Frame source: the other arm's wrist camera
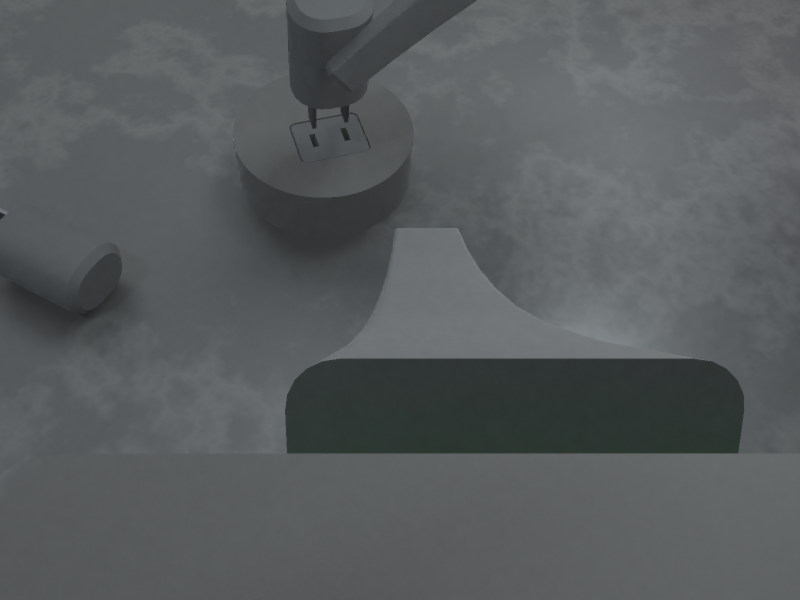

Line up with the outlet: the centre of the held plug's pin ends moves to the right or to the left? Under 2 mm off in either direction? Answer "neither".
neither
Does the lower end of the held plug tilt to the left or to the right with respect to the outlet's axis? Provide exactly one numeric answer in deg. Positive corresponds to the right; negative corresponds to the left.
-2
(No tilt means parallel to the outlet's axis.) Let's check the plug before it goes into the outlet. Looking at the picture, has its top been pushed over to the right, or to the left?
Right
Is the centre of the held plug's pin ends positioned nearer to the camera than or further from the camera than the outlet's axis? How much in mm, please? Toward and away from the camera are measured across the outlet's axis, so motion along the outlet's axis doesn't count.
0.2 mm nearer
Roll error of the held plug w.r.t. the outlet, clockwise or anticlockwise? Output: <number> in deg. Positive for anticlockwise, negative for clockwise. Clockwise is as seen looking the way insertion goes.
0
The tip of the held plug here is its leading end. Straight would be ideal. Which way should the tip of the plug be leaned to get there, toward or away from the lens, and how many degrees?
Toward the lens, 7°
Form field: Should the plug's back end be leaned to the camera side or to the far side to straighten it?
The back end should be leaned 7° to the far side.
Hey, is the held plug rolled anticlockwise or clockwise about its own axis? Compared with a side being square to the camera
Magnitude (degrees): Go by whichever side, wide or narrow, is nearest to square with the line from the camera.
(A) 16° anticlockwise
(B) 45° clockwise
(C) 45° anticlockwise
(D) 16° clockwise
A
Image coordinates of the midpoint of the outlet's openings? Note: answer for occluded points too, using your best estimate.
[329, 137]
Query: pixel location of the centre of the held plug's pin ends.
[328, 119]
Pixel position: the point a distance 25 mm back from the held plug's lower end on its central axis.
[329, 74]
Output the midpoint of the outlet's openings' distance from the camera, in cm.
34.0 cm
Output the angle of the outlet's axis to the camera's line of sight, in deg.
46
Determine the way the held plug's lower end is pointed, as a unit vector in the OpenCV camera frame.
[-0.08, 0.47, 0.88]
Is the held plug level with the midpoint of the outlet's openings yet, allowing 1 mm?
No
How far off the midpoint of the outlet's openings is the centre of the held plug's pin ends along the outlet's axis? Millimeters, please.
9.4 mm
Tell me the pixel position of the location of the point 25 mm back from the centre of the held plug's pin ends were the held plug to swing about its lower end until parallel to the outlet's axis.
[326, 68]
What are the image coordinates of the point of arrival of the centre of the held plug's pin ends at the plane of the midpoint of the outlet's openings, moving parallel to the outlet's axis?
[329, 137]
